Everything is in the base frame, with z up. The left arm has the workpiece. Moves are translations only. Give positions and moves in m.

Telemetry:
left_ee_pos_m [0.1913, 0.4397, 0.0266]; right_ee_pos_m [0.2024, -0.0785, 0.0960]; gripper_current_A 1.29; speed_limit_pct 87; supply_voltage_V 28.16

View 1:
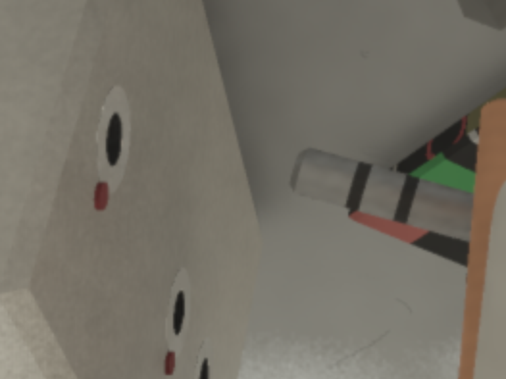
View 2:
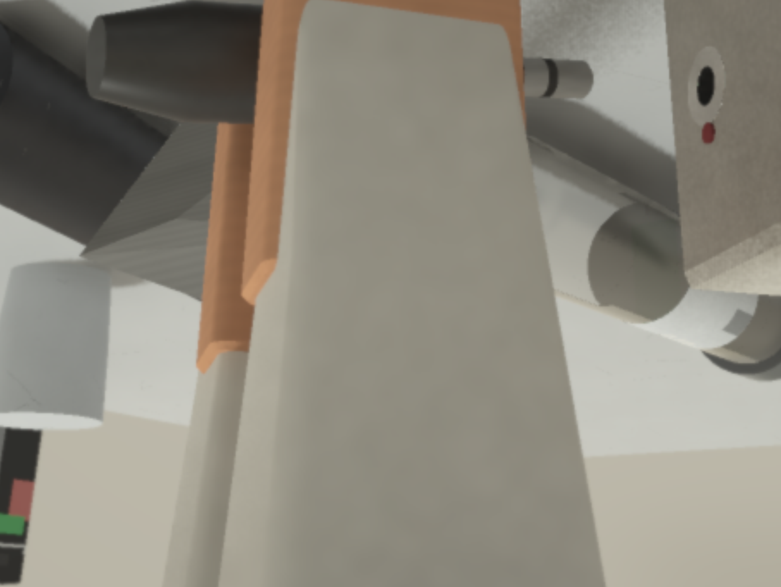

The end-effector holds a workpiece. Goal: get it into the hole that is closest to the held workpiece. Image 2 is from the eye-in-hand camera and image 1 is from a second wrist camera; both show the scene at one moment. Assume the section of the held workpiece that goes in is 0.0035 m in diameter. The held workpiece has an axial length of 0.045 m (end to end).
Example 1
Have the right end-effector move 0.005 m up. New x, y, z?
[0.2024, -0.0785, 0.1010]
